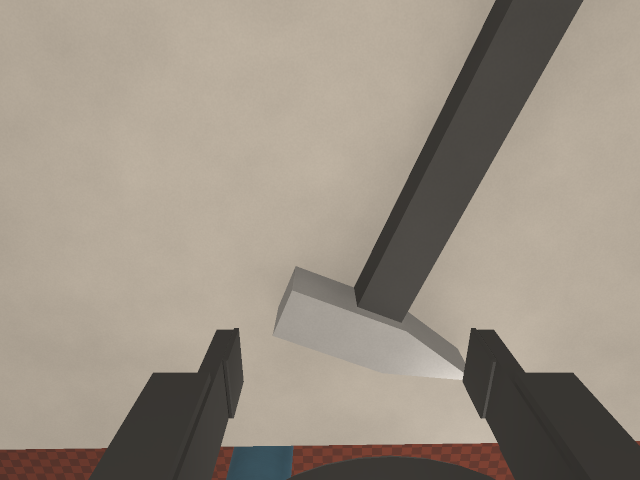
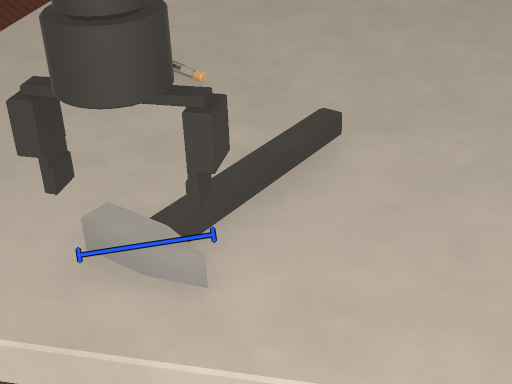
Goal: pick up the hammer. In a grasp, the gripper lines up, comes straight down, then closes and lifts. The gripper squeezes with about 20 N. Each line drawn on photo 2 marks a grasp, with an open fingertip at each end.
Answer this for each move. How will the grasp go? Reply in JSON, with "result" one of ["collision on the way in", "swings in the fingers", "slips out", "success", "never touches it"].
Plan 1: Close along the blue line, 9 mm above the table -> {"result": "success"}
